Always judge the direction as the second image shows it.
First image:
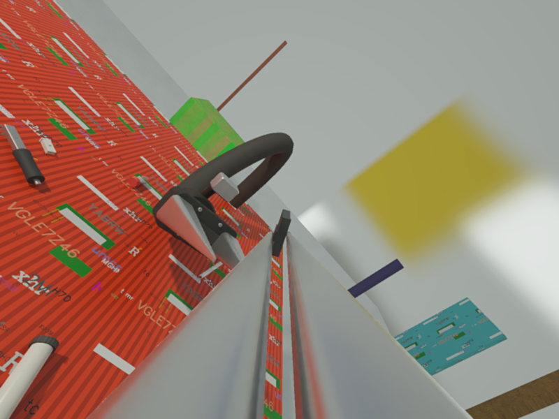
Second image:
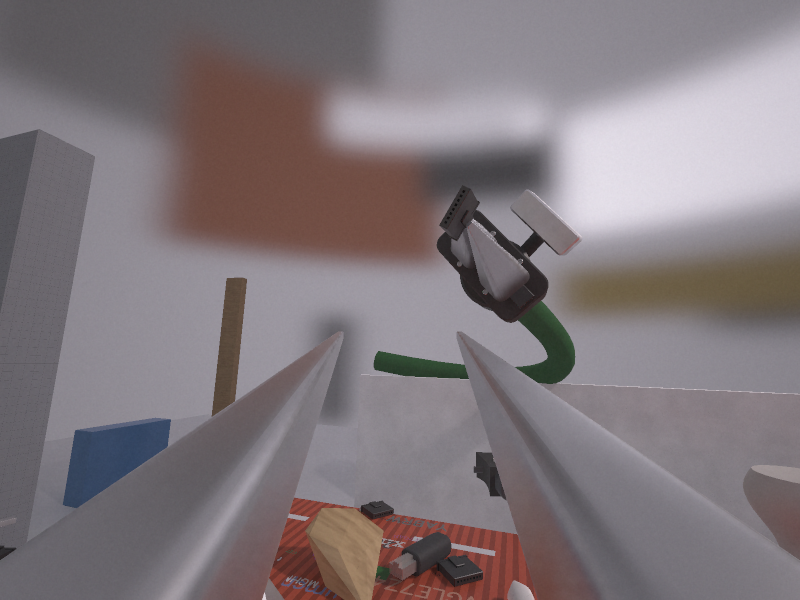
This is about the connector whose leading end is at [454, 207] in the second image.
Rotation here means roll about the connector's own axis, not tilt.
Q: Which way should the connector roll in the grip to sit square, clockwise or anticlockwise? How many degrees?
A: 17.4° clockwise
